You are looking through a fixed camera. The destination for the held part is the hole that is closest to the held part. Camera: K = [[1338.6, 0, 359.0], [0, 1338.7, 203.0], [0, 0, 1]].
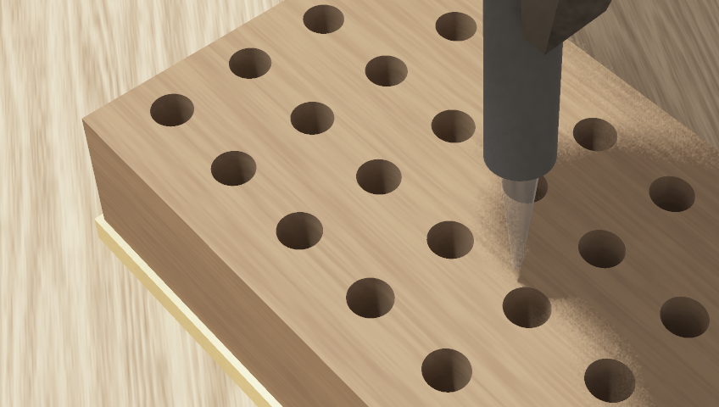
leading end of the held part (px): (517, 266)
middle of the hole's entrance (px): (527, 307)
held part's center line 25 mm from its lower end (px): (519, 184)
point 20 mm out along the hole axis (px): (538, 251)
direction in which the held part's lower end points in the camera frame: [0.07, 0.68, 0.73]
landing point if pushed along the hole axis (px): (514, 279)
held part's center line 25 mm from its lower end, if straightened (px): (530, 193)
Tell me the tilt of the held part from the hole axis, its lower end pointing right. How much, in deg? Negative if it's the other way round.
+6
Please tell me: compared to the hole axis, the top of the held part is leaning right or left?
left
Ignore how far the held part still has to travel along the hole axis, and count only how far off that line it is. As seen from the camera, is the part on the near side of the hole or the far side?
far
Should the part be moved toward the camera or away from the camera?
toward the camera
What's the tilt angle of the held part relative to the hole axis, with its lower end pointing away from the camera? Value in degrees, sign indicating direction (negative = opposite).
-4
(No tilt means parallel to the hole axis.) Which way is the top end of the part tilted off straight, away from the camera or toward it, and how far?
Away from the camera, 4 degrees
